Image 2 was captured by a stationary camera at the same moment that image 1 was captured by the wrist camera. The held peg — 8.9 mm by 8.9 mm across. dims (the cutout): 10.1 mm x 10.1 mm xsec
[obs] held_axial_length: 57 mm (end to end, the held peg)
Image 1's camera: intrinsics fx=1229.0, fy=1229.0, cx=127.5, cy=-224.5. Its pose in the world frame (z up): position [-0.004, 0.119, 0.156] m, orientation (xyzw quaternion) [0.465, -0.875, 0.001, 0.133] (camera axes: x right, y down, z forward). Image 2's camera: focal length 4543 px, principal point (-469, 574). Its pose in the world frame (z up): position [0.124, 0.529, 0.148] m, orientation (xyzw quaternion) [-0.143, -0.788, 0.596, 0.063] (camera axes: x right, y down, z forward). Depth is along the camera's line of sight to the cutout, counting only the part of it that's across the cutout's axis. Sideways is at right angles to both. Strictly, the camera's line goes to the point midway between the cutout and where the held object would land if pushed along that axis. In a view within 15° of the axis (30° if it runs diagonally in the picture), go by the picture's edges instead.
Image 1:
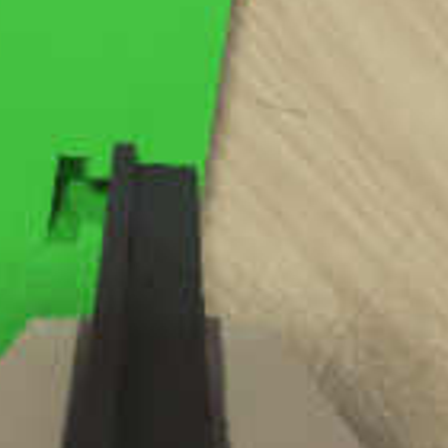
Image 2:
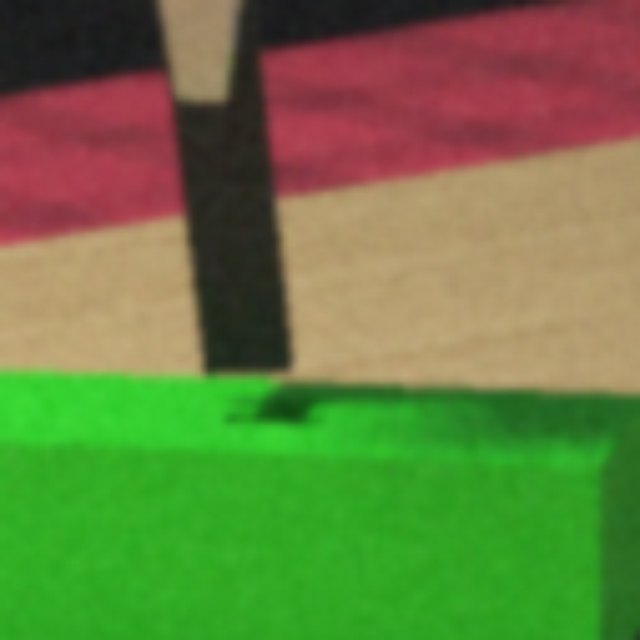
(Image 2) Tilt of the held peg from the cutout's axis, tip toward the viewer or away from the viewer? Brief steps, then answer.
If it were straight, the held peg would be seen about 76° from end-on
It's seen about 61° from end-on
Its rear end leans 76 - 61 = 15° toward the viewer, so its tip points away from the viewer
=> away

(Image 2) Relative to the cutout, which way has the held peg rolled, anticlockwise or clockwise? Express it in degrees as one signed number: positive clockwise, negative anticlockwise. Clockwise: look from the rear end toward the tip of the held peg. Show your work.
Across its tip, its midline runs from (208, 356) to (296, 352)
Matched to the cutout, that would run from (209, 353) to (295, 356)
So it's rolled about 9° anticlockwise
=> -9

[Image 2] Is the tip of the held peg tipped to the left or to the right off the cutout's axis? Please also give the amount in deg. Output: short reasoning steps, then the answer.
Tip at (252, 354)
20 mm back along its center line: (232, 178)
If it were straight, that would be at (247, 159)
The difference has a component of 14.8 px to the left
At about 10.24 px/mm, that's 14.8 / 10.24 = 1.4 mm
Its rear end leans asin(1.4 / 20) = 4° that way, so its tip points to the right
=> 4° right

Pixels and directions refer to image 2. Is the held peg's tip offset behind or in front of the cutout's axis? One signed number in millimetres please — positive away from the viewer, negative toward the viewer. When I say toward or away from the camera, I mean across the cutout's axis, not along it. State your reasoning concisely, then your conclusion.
Image 2: tip at (252, 354), cutout at (284, 410)
Image 1: tip at (155, 181), cutout at (96, 201)
Let g be the gap along the axis, d the offset away from image 2's camera, and s the offset to the right in image 2
s ≈ -3.0 mm
In image 2 it looks 5.8 mm out along the axis: 0.97 g + 0.26 d = 5.8
In image 1 it looks 6.6 mm across the axis (right is positive): 0.96 d - 0.27 s = 6.6
Solving: g = 4.4 mm, d = 6.0 mm
=> 6.0

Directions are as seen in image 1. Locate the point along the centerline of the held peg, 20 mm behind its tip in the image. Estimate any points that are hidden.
(152, 272)

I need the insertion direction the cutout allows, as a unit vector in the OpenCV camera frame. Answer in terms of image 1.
[-0.23, -0.12, 0.96]

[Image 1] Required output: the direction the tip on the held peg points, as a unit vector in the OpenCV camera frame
[0.04, -0.09, 1.00]

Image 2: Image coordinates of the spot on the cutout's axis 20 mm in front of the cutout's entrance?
(279, 214)

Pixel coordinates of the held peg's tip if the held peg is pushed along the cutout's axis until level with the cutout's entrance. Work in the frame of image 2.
(253, 396)

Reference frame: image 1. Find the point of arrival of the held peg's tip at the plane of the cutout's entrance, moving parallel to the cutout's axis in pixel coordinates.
(145, 164)

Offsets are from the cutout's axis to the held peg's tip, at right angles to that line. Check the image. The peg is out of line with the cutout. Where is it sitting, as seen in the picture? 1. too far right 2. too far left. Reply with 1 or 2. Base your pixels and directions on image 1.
1

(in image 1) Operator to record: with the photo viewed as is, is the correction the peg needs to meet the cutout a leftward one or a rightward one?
Leftward
